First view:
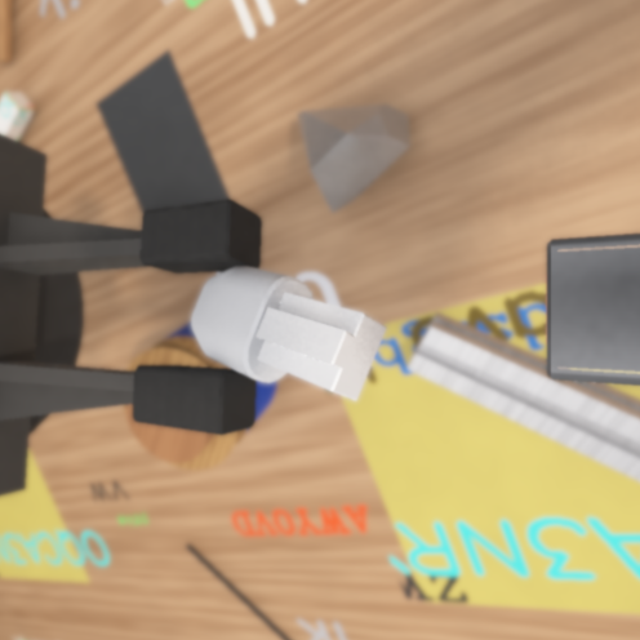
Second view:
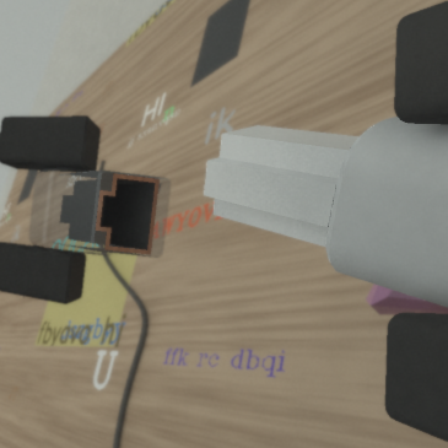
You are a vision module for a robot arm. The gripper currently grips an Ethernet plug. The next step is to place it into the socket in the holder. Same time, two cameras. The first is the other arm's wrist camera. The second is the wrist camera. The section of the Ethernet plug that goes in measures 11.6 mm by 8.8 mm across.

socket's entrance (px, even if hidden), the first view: [551, 309]
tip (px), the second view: [233, 170]
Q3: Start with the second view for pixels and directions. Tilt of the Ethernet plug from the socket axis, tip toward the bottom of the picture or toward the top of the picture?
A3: up
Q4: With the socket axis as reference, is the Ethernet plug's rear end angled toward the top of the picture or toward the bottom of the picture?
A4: down
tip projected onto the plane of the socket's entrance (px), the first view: [551, 369]
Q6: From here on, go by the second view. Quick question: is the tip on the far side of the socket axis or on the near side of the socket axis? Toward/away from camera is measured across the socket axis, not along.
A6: far side
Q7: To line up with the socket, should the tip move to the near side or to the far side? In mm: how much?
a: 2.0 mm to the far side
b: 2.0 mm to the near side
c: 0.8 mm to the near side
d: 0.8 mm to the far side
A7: c
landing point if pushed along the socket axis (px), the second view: [136, 176]
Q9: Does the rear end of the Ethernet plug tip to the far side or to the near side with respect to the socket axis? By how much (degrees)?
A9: far side, 14.8°
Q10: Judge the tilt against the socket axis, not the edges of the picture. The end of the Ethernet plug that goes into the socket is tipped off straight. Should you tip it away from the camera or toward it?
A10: away
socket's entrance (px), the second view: [132, 214]
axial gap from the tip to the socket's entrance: 21.3 mm
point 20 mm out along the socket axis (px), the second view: [220, 218]
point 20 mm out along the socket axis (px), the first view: [370, 309]
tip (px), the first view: [360, 358]
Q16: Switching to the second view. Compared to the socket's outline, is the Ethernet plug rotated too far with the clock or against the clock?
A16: against
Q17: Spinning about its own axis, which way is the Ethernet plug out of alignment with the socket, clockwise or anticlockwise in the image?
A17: It's out anticlockwise.
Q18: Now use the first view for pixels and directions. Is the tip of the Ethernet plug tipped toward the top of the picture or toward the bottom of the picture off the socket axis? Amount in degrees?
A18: down, 13.4°
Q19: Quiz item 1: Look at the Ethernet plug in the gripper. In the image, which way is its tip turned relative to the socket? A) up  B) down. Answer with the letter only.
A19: B
